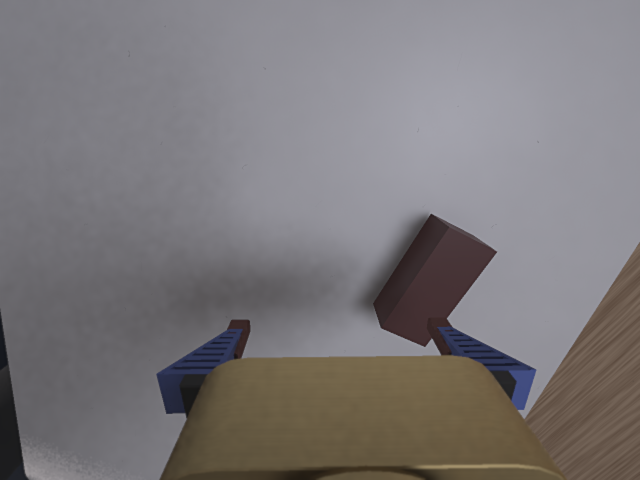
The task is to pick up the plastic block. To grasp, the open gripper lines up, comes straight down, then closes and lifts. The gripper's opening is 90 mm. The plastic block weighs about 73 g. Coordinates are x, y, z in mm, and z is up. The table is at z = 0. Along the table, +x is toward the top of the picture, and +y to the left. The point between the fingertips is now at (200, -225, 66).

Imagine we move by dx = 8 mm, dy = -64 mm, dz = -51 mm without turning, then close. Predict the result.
It's held firmly, and lifts cleanly.

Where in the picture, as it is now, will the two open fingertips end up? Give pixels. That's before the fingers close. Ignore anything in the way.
(362, 266) and (498, 265)

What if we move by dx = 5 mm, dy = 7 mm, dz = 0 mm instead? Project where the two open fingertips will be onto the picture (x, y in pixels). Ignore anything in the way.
(236, 316) and (414, 314)

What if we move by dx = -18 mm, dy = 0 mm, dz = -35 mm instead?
(264, 314) and (404, 313)

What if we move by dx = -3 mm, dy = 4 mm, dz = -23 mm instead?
(251, 304) and (405, 303)

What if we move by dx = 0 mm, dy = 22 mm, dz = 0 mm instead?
(207, 325) and (384, 323)

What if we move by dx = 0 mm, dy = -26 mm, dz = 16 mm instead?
(300, 345) and (495, 343)

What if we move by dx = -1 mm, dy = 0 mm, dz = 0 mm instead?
(250, 327) and (426, 325)
